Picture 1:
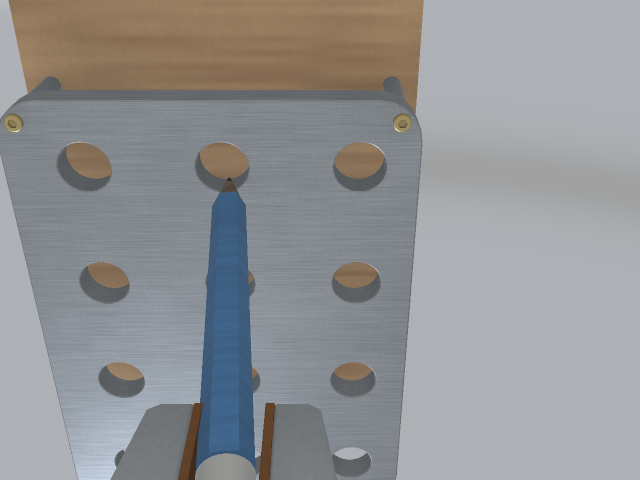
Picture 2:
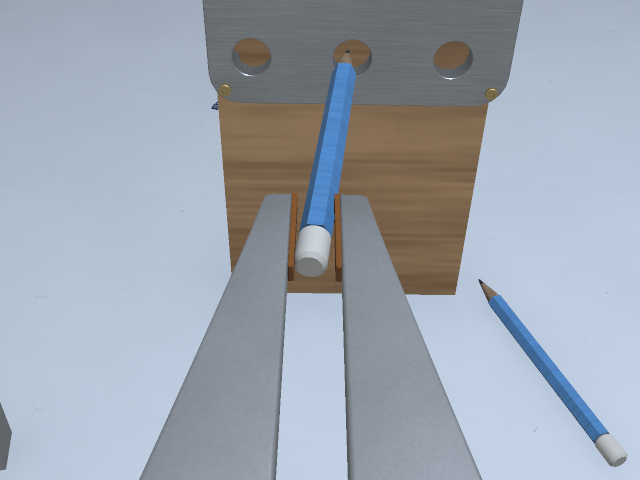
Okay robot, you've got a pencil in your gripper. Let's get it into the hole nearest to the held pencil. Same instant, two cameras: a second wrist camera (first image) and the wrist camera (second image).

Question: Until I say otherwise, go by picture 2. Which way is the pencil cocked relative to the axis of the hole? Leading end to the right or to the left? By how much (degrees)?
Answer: Right, 6.1°
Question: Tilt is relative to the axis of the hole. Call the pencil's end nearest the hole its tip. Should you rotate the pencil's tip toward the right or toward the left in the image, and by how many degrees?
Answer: Toward the left, 6.1°
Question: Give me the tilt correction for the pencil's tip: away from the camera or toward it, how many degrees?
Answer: Away from the camera, 1.7°
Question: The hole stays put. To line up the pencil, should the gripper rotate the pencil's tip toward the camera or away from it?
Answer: Rotate the tip 1.7° away from the camera.
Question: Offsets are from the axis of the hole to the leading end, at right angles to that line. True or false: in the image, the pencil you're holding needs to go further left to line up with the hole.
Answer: False
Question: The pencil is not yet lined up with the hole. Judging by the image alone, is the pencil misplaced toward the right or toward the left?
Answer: Toward the left
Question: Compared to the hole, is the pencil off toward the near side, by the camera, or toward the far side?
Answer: Toward the near side, 3.2 mm.
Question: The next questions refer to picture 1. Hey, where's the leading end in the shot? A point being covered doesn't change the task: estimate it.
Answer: (229, 178)
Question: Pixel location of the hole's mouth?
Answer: (222, 167)
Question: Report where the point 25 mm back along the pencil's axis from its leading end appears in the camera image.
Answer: (228, 221)
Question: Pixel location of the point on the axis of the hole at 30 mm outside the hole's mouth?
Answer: (206, 224)
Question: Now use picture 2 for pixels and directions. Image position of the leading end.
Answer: (347, 50)
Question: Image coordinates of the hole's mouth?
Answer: (352, 58)
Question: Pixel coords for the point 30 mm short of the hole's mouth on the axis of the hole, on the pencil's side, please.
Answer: (355, 98)
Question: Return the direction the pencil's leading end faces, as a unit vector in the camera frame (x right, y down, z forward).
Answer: [0.11, -0.64, 0.76]
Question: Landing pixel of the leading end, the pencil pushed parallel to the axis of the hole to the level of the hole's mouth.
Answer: (347, 50)
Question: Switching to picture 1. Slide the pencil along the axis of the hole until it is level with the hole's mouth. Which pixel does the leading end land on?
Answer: (229, 178)
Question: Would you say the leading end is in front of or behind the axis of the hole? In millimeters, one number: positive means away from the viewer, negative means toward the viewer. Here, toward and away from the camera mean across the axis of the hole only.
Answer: 2.4
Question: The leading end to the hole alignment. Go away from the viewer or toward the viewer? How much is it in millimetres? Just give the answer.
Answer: Toward, 2.4 mm
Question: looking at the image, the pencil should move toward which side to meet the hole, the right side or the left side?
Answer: the left side
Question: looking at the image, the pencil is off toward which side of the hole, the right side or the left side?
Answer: the right side
